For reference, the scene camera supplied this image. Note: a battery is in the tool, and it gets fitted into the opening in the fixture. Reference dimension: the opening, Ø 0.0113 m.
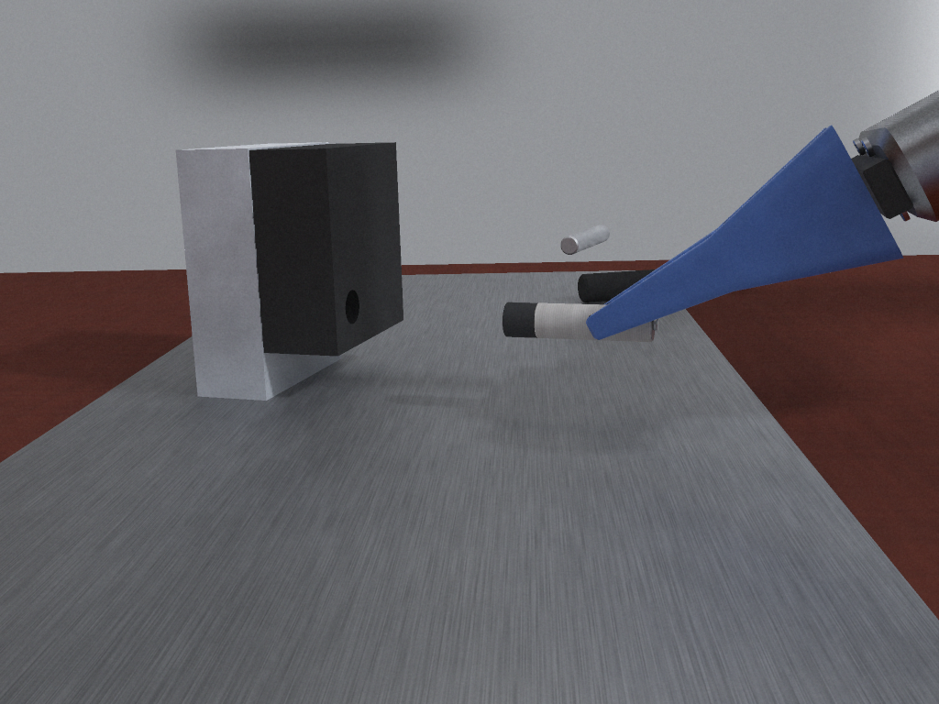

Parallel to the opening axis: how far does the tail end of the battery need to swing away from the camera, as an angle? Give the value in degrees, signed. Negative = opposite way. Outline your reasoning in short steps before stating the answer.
If it were straight, the battery would be seen about 75° from end-on
It's seen about 75° from end-on
Its tail end leans 75 - 75 = 0°
Answer: 0
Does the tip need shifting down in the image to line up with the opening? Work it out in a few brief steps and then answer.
Tip at (506, 319), opening at (352, 307)
Gap along the axis ≈ 55.3 mm
Pushed straight in, it lands at (338, 314)
Its miss has a component of 7.5 px down in the image
Scale that way ≈ 3.09 px/mm
Offset = 7.5 / 3.09 = 2.4 mm
Answer: no
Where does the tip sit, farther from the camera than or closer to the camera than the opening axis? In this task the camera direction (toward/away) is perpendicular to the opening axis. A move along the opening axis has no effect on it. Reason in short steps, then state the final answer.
Tip at (506, 319), opening at (352, 307)
Gap along the axis ≈ 55.3 mm
Pushed straight in, it lands at (338, 314)
Its miss has a component of 14.0 px closer to the camera
Scale that way ≈ 1.27 px/mm
Offset = 14.0 / 1.27 = 11.0 mm
Answer: closer
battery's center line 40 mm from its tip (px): (639, 323)
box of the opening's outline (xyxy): [345, 289, 359, 324]
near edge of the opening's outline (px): (345, 306)
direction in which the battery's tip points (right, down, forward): [-0.95, -0.04, 0.30]
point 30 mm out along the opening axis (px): (438, 309)
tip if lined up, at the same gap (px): (515, 311)
